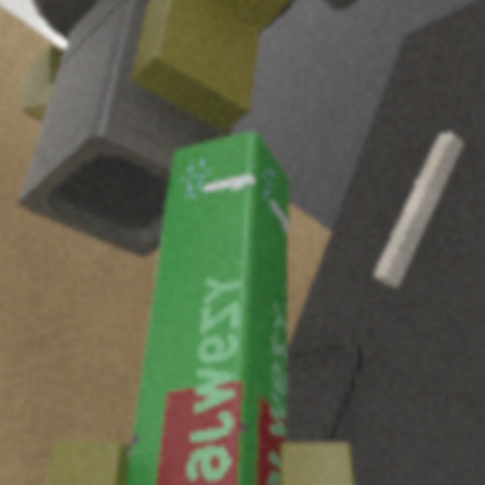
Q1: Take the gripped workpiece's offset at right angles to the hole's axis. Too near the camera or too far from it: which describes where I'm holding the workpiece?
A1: Too near the camera.

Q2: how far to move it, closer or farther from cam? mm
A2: farther, 15.5 mm

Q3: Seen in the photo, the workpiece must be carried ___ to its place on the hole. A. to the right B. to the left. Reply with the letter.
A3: B

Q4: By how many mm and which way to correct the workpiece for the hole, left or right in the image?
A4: 19.8 mm left

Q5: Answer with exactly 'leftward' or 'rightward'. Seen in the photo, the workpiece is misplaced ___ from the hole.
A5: rightward

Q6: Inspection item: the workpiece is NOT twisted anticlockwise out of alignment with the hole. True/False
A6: True
